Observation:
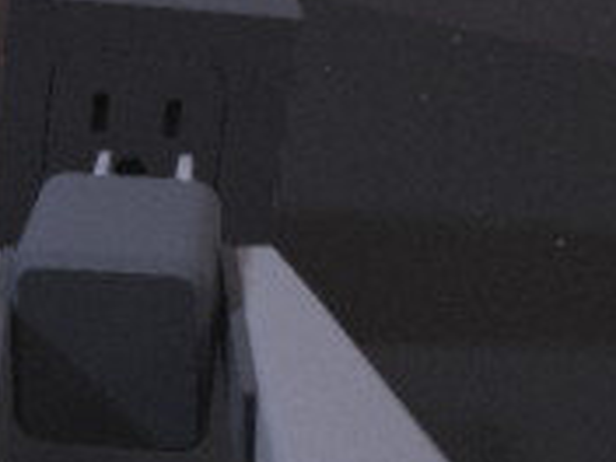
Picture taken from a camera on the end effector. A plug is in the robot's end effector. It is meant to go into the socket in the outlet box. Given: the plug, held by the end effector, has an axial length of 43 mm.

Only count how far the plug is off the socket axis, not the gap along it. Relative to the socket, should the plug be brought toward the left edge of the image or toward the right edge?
It should be brought toward the left edge.

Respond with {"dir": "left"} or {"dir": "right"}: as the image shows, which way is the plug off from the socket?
{"dir": "right"}

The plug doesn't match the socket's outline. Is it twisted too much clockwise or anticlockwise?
anticlockwise

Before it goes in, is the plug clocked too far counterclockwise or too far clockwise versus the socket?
counterclockwise

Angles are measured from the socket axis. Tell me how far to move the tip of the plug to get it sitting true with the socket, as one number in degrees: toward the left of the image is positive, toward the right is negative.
8°

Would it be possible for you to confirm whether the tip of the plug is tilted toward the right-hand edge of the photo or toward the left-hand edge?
It is tilted toward the right-hand edge.

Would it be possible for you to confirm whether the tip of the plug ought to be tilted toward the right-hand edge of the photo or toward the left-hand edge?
It ought to be tilted toward the left-hand edge.

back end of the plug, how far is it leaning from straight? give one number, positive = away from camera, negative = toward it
-2°

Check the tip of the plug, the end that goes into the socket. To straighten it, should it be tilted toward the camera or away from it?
Toward the camera

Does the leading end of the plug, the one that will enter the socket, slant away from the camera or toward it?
away
